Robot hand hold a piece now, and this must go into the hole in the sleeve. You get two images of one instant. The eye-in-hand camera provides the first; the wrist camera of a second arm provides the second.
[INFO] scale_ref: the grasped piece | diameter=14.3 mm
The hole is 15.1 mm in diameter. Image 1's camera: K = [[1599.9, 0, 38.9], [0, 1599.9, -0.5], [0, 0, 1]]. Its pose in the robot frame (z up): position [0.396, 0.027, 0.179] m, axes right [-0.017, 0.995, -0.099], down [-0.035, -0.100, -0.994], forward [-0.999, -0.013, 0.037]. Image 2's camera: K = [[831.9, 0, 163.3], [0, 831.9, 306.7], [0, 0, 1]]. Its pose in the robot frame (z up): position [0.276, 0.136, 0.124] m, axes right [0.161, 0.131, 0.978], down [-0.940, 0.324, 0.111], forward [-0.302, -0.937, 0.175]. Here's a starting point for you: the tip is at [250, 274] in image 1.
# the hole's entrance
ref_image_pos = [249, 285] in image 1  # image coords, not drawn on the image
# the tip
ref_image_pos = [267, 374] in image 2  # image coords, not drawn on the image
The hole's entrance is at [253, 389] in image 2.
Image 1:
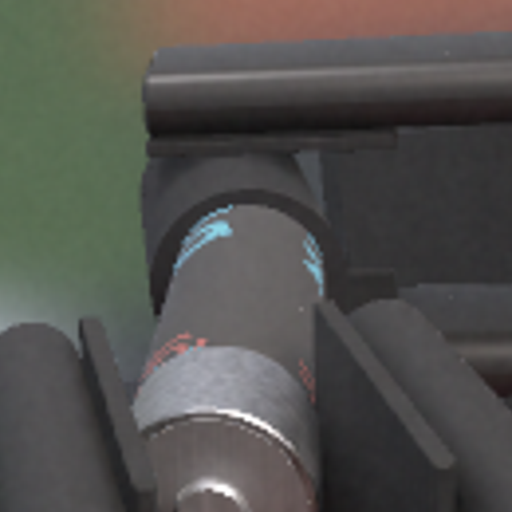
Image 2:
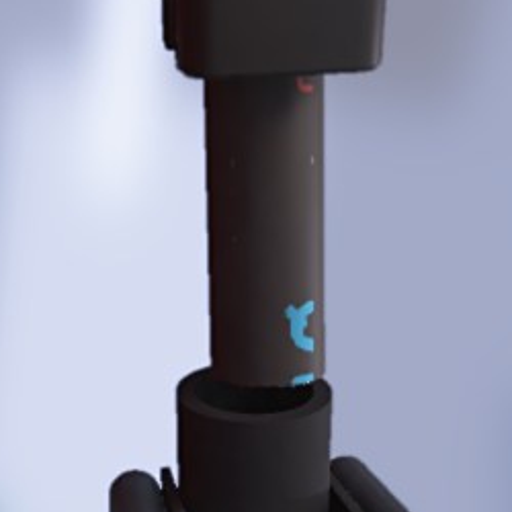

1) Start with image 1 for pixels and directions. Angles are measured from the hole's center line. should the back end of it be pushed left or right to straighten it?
right
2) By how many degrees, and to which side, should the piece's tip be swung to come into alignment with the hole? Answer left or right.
8 degrees, left
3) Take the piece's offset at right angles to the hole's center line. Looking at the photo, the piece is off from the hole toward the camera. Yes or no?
Yes
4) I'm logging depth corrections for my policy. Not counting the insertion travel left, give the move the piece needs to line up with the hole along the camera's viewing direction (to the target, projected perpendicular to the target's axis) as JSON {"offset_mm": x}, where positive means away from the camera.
{"offset_mm": 1.7}
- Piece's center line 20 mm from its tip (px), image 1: [238, 349]
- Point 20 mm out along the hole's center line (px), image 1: [272, 360]
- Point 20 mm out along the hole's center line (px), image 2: [255, 232]
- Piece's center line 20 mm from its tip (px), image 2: [264, 213]
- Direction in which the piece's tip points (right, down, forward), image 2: [0.03, 0.99, 0.15]
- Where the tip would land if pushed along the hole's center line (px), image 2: [266, 388]
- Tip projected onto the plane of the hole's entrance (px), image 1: [248, 268]
